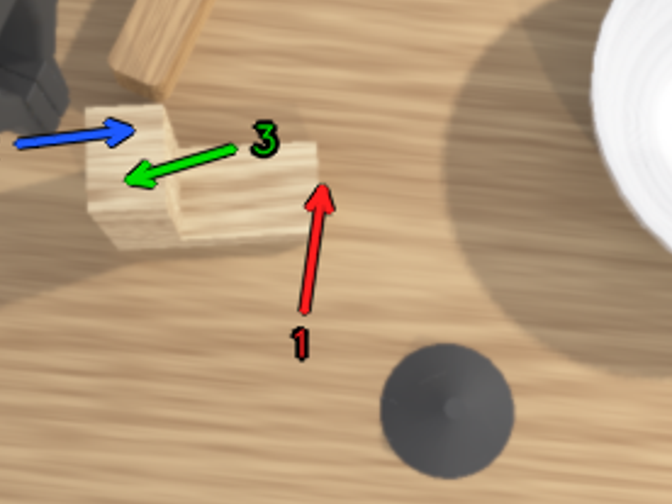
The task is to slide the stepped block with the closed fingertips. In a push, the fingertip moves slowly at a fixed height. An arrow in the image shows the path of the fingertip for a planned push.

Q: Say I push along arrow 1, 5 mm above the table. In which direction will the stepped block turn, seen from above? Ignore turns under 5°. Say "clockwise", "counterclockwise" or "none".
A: counterclockwise
